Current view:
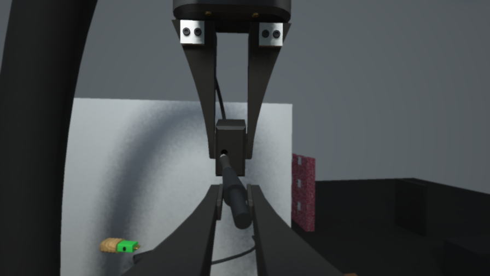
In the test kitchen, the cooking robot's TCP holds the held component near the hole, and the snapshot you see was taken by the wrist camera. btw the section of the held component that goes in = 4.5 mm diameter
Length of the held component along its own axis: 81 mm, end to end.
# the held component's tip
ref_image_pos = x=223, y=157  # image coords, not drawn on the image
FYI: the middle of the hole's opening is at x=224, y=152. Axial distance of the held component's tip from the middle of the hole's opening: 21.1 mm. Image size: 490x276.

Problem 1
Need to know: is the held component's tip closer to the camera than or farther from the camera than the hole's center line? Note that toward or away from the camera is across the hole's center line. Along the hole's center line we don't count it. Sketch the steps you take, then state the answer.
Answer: Tip at x=223, y=157, hole at x=224, y=152
Gap along the axis ≈ 21.1 mm
Pushed straight in, it lands at x=224, y=148
Its miss has a component of 4.0 px closer to the camera
Scale that way ≈ 1.28 px/mm
Offset = 4.0 / 1.28 = 3.1 mm
Answer: closer

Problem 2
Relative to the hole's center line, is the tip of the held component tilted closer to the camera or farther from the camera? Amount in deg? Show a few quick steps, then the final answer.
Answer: Tip at x=223, y=157
50 mm back along its center line: x=232, y=187
If it were straight, that would be at x=218, y=188
The difference has a component of 2.9 px closer to the camera
At about 1.93 px/mm, that's 2.9 / 1.93 = 1.5 mm
Its rear end leans asin(1.5 / 50) = 2° that way, so its tip points farther from the camera
Answer: 2° farther

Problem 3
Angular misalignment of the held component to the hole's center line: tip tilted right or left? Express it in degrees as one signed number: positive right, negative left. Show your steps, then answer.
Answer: Tip at x=223, y=157
50 mm back along its center line: x=232, y=187
If it were straight, that would be at x=218, y=188
The difference has a component of 14.0 px right
At about 2.07 px/mm, that's 14.0 / 2.07 = 6.8 mm
Its rear end leans asin(6.8 / 50) = 8° that way, so its tip points left
Answer: -8
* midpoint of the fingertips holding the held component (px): x=235, y=190
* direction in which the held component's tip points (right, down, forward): [-0.17, -0.22, 0.96]
